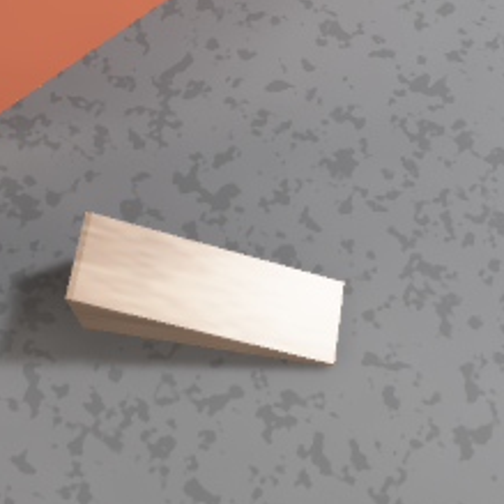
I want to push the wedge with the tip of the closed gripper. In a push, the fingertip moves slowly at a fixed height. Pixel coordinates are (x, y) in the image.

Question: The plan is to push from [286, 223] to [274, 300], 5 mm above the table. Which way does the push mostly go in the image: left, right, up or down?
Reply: down

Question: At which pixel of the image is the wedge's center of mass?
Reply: [179, 291]

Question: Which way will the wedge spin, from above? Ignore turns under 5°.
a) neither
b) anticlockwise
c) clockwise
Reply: c
